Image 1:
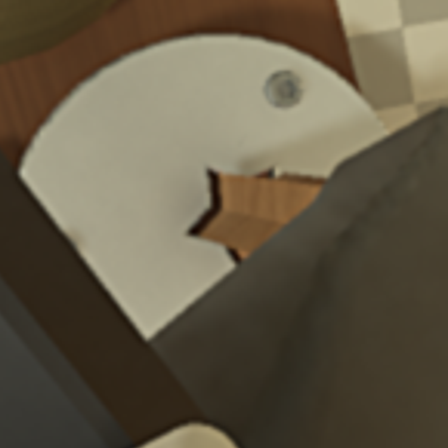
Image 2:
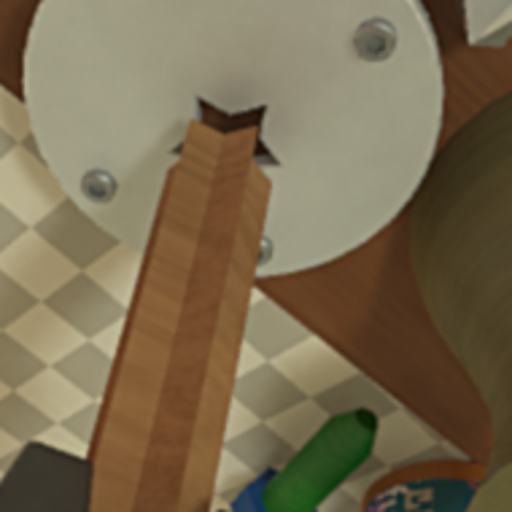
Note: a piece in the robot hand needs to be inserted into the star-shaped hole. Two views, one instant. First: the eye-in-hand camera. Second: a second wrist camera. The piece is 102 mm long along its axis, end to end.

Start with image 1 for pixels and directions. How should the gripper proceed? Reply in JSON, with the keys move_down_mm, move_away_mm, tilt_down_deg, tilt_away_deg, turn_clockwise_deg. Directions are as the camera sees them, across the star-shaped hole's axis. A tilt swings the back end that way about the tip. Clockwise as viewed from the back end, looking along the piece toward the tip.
{"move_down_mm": -0.1, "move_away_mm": -0.3, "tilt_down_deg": 0, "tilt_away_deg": 0, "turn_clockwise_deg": 0}
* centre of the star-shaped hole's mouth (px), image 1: (241, 215)
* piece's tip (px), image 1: (251, 218)
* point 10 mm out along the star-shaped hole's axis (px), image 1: (259, 219)
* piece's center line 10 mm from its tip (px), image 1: (269, 222)
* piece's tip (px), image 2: (221, 159)
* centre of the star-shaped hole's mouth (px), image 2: (227, 144)
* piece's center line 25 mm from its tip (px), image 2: (199, 251)
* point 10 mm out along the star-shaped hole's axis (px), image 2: (218, 177)
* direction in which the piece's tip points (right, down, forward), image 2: [0.19, -0.78, 0.60]
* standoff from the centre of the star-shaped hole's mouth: 4.8 mm
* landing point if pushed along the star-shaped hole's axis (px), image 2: (225, 143)
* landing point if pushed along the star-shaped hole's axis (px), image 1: (243, 216)
